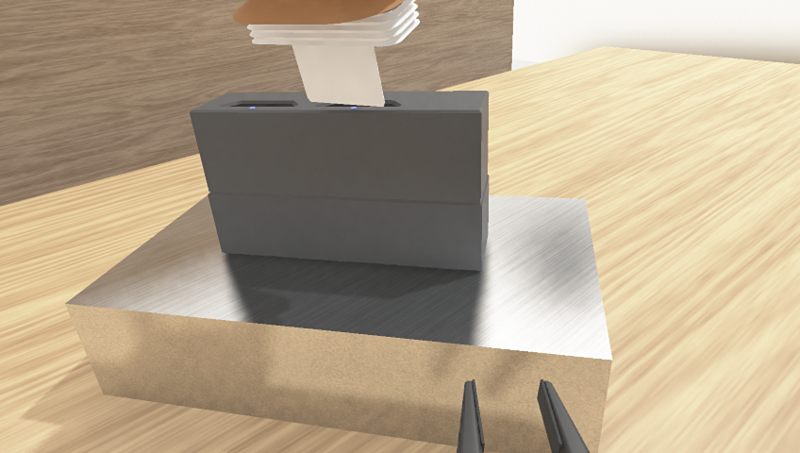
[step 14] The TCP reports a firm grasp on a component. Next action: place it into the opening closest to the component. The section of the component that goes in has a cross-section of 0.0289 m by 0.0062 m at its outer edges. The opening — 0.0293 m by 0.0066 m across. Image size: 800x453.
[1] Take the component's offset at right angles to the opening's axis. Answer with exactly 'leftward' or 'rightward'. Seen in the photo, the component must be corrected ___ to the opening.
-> rightward
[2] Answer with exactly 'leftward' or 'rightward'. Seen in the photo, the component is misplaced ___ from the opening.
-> leftward
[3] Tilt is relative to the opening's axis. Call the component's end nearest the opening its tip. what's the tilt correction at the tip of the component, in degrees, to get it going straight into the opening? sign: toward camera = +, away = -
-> +12°
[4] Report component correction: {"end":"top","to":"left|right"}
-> {"end":"top","to":"right"}
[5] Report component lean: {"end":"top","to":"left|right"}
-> {"end":"top","to":"left"}
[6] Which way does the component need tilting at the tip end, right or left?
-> Left
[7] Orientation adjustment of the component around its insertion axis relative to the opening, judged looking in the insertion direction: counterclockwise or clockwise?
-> counterclockwise
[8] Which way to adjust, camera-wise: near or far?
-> Far.
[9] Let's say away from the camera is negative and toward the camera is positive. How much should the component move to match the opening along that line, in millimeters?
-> -11 mm
